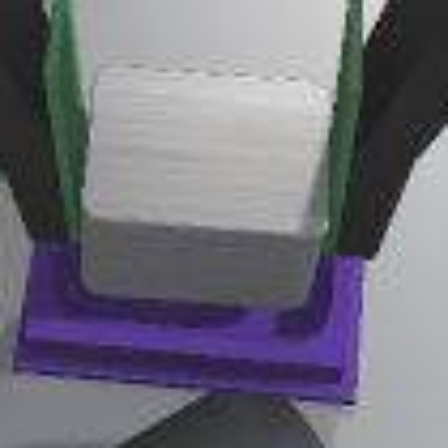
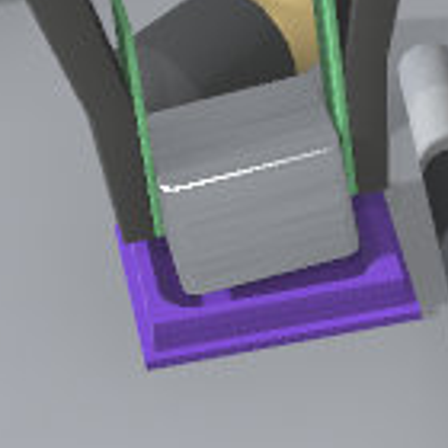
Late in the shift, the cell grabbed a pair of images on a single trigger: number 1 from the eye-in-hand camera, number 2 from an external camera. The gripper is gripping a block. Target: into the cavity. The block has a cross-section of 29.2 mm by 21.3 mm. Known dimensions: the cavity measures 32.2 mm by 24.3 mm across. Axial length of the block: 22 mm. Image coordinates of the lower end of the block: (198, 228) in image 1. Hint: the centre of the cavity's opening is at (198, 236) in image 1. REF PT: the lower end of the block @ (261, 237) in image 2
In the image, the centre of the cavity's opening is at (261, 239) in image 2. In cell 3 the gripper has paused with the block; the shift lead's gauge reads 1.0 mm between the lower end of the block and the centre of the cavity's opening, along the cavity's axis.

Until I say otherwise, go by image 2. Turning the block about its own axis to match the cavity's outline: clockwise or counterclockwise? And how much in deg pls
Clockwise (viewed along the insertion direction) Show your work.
Across its leading end, its midline runs from (173, 260) to (348, 214)
Matched to the cavity, that would run from (172, 258) to (349, 217)
So it's rolled about 3° counterclockwise
=> Clockwise, 3°
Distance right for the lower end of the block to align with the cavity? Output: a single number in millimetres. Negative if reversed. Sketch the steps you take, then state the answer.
Leading end at (261, 237), cavity at (261, 239)
Gap along the axis ≈ 1.0 mm
Pushed straight in, it lands at (261, 242)
Its miss has a component of 0.4 px right
Scale that way ≈ 6.2 px/mm
Offset = 0.4 / 6.2 = 0.1 mm
=> -0.1
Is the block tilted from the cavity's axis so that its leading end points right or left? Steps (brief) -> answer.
Leading end at (261, 237)
20 mm back along its center line: (239, 139)
If it were straight, that would be at (247, 138)
The difference has a component of 7.6 px left
At about 6.34 px/mm, that's 7.6 / 6.34 = 1.2 mm
Its top leans asin(1.2 / 20) = 3° that way, so its leading end points right
=> Right
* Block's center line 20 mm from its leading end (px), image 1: (208, 155)
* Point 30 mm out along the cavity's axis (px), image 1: (197, 121)
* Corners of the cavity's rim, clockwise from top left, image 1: (89, 145), (326, 167), (314, 334), (63, 310)
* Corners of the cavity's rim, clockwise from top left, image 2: (152, 213), (345, 178), (372, 266), (173, 303)
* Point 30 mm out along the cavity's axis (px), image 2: (240, 89)
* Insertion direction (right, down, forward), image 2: [0.07, 0.75, 0.65]
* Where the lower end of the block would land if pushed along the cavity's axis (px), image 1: (198, 231)
